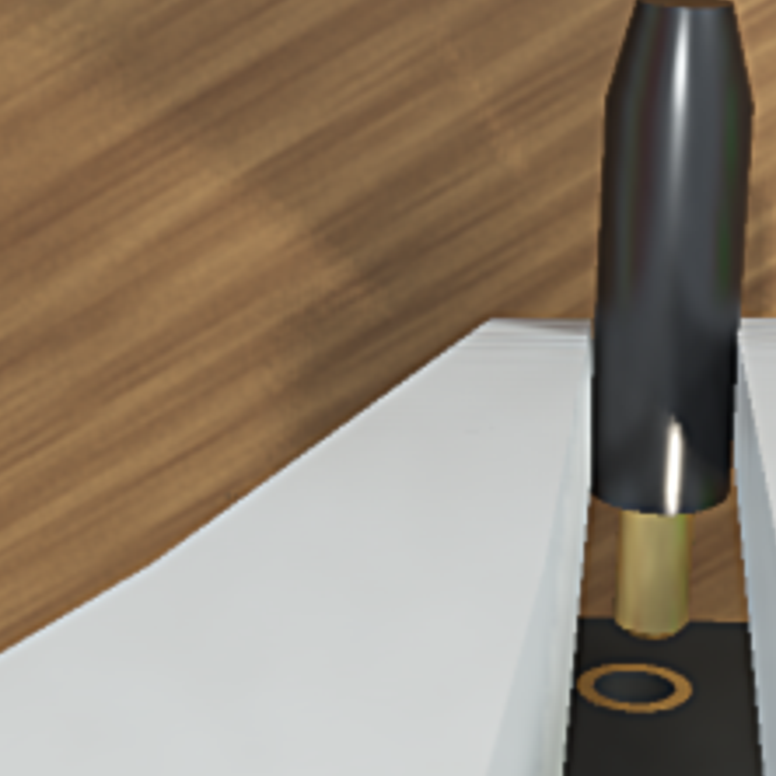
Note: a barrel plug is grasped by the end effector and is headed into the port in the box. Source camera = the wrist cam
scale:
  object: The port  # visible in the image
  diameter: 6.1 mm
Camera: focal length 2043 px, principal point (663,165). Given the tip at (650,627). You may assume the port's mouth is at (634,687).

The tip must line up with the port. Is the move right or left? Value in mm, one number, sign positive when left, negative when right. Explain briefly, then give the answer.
Tip at (650,627), port at (634,687)
Gap along the axis ≈ 3.7 mm
Pushed straight in, it lands at (647,675)
Its miss has a component of 12.6 px right
Scale that way ≈ 13.69 px/mm
Offset = 12.6 / 13.69 = 0.9 mm
Answer: 0.9
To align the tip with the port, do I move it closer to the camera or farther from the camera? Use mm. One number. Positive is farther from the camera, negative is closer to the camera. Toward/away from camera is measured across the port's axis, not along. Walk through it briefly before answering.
Tip at (650,627), port at (634,687)
Gap along the axis ≈ 3.7 mm
Pushed straight in, it lands at (647,675)
Its miss has a component of 12.4 px farther from the camera
Scale that way ≈ 5.54 px/mm
Offset = 12.4 / 5.54 = 2.2 mm
Answer: -2.2
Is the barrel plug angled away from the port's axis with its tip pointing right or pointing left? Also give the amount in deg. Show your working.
Tip at (650,627)
30 mm back along its center line: (672,232)
If it were straight, that would be at (673,225)
The difference has a component of 0.3 px left
At about 14.18 px/mm, that's 0.3 / 14.18 = 0.0 mm
Its rear end leans asin(0.0 / 30) = 0° that way
Answer: 0 degrees
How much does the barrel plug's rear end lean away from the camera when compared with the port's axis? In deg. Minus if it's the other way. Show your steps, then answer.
If it were straight, the barrel plug would be seen about 68° from end-on
It's seen about 64° from end-on
Its rear end leans 68 - 64 = 4° closer to the camera, so its tip points farther from the camera
Answer: -4
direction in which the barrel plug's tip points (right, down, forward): [-0.05, 0.97, 0.23]
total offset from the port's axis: 2.4 mm
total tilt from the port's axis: 4 degrees
